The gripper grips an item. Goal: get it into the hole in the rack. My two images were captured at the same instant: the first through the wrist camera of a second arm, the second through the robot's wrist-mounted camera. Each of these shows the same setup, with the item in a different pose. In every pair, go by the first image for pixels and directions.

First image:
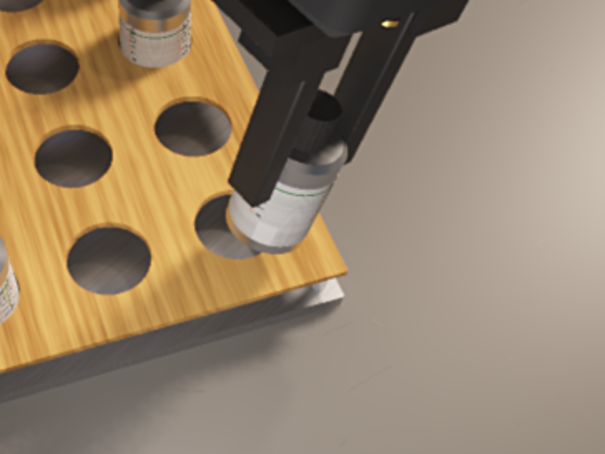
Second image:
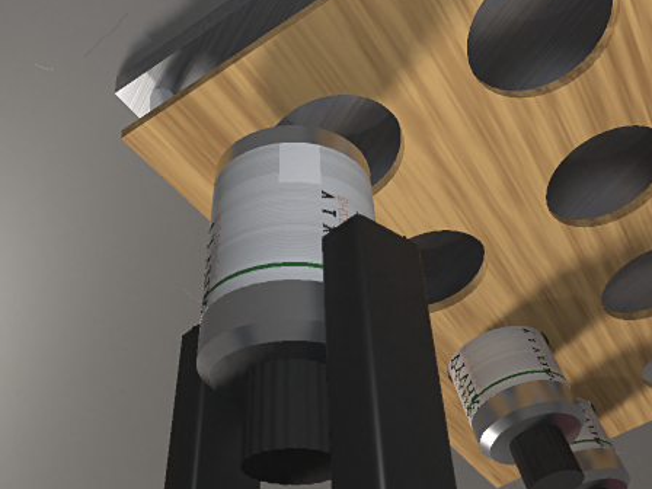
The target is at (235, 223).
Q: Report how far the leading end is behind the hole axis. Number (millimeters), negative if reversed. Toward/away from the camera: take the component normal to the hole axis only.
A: -7.3

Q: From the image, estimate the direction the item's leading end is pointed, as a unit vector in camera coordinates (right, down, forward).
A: [-0.19, 0.55, 0.82]

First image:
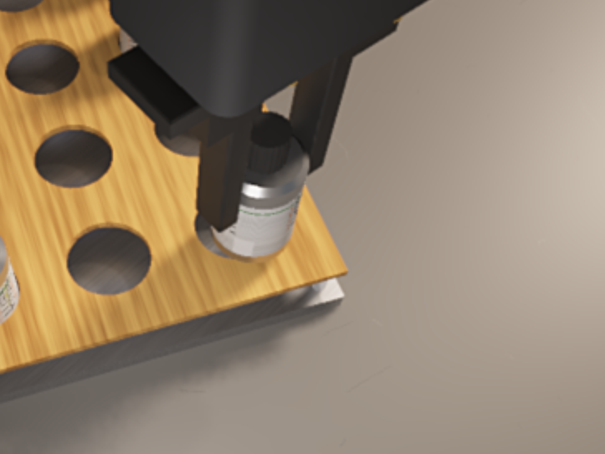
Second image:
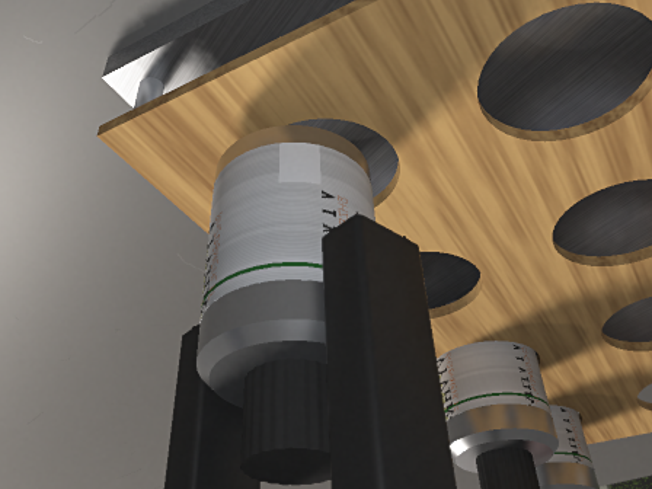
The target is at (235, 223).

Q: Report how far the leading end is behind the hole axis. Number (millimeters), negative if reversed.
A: -5.1

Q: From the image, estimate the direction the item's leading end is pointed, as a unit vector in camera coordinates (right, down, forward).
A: [-0.01, 0.45, 0.89]

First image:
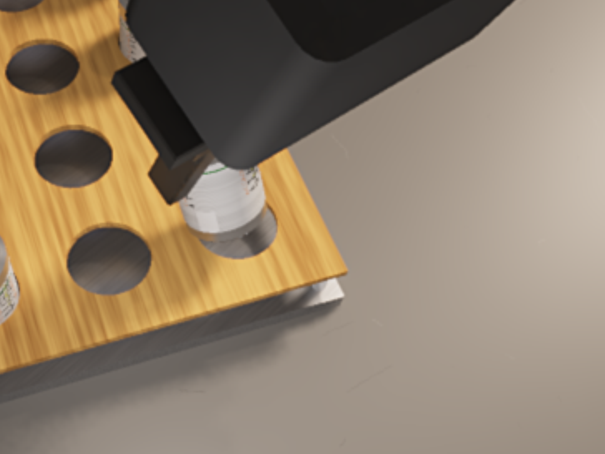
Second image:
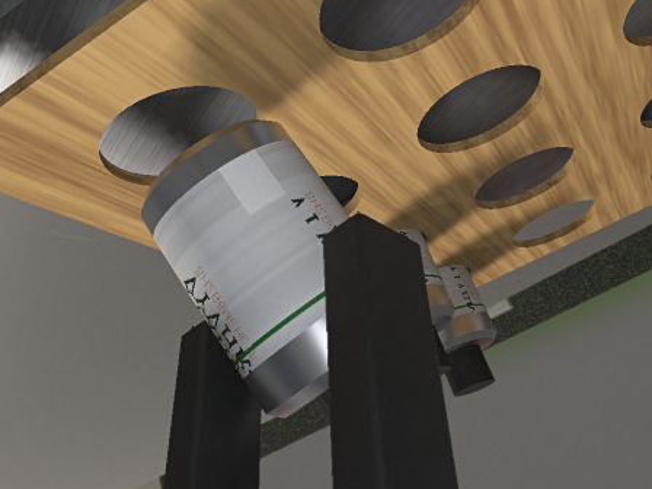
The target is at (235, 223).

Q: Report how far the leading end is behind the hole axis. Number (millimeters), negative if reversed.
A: -5.3

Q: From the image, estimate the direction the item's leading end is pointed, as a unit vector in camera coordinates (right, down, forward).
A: [0.25, 0.65, 0.71]

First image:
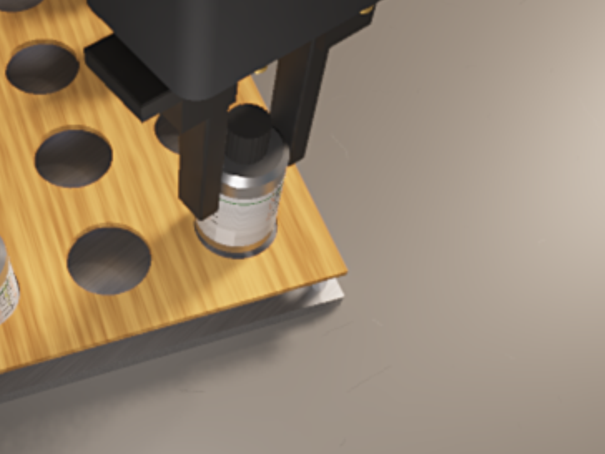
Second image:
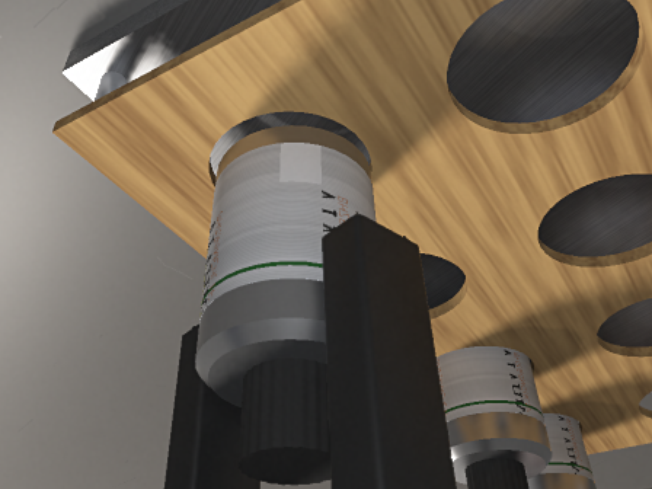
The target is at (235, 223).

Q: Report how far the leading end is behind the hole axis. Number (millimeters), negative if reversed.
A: 0.4

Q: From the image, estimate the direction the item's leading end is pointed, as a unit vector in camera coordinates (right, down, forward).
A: [-0.01, 0.45, 0.89]

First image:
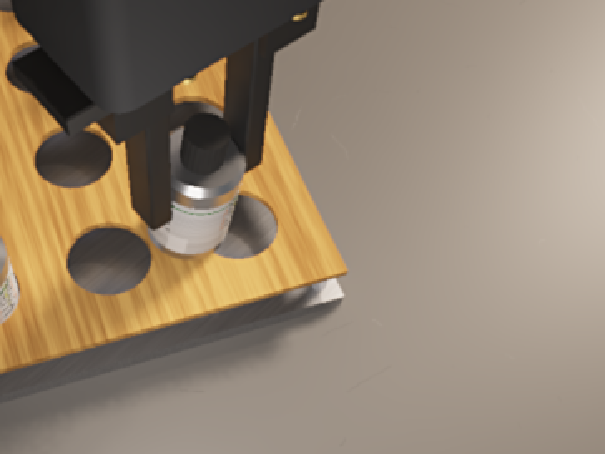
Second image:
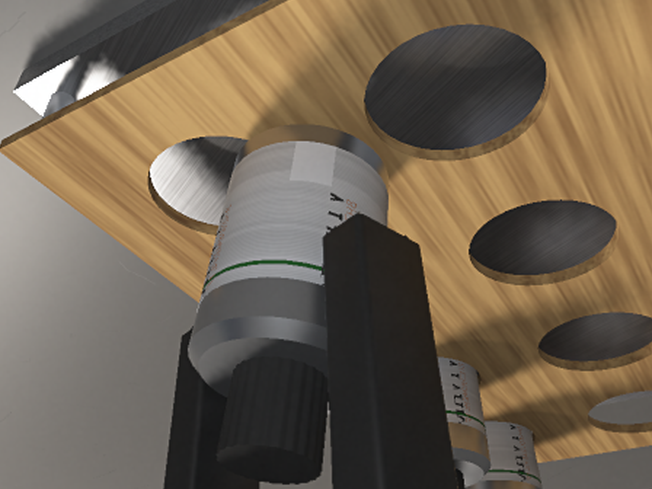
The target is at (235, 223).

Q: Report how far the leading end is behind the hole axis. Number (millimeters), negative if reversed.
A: -5.2

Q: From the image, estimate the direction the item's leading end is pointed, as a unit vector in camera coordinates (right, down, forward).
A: [-0.10, 0.43, 0.90]
